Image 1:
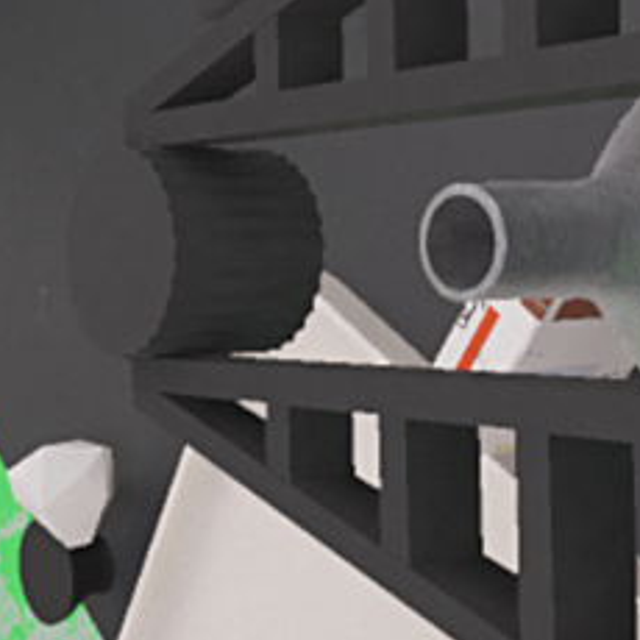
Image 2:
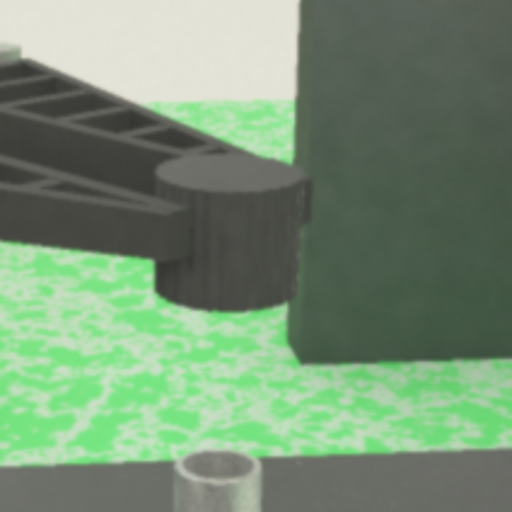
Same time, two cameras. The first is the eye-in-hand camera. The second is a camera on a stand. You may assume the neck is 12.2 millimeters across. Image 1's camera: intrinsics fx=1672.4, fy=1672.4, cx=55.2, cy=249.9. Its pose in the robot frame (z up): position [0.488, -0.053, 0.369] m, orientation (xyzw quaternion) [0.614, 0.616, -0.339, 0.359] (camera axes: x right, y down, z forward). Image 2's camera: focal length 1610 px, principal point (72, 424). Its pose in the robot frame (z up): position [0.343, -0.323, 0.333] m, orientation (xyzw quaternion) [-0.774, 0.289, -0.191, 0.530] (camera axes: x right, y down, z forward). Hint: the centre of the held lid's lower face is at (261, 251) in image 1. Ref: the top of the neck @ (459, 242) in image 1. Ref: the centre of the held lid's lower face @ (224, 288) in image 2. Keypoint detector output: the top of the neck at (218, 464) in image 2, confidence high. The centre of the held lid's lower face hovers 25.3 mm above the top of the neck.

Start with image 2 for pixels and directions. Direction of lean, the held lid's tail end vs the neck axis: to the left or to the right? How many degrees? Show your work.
Leading end at (224, 288)
10 mm back along its center line: (227, 216)
If it were straight, that would be at (226, 215)
The difference has a component of 1.0 px to the right
At about 7.66 px/mm, that's 1.0 / 7.66 = 0.1 mm
Its tail end leans asin(0.1 / 10) = 1° that way, so its leading end points to the left
=> 1 deg right
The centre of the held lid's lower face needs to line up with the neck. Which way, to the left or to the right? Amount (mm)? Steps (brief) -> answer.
Leading end at (224, 288), neck at (218, 464)
Gap along the axis ≈ 25.3 mm
Pushed straight on, it lands at (220, 464)
Its miss has a component of 2.3 px to the right
Scale that way ≈ 7.21 px/mm
Offset = 2.3 / 7.21 = 0.3 mm
=> 0.3 mm left
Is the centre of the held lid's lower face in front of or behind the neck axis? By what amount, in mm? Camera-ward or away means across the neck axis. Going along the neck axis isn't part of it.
0.1 mm behind
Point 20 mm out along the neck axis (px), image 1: (306, 247)
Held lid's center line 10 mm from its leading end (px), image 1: (172, 251)
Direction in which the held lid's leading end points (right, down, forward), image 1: [0.88, 0.00, 0.48]
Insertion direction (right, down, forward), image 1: [0.86, -0.02, 0.51]
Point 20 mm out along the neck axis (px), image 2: (221, 326)
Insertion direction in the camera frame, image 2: [0.01, 0.93, 0.36]
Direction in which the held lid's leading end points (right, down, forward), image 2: [0.00, 0.91, 0.40]
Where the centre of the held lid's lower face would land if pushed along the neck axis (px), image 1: (458, 245)
